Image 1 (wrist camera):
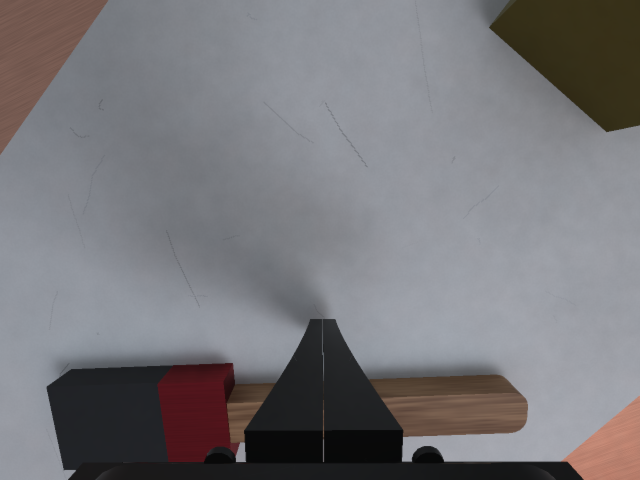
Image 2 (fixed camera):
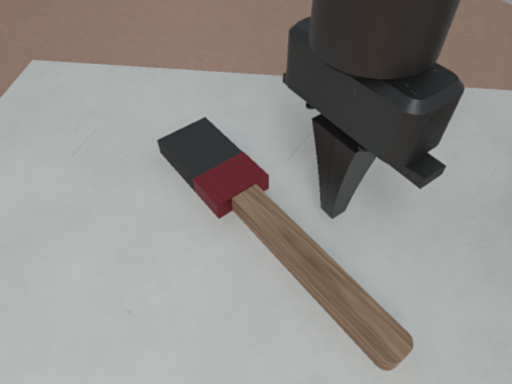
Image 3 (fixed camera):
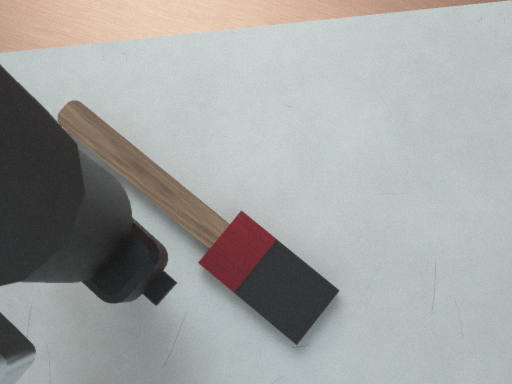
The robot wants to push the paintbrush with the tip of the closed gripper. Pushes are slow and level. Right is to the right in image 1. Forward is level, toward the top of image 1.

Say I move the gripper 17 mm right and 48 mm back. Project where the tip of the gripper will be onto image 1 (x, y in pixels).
(361, 434)

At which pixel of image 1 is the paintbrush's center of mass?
(251, 412)

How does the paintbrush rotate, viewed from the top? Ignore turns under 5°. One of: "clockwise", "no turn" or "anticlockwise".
clockwise
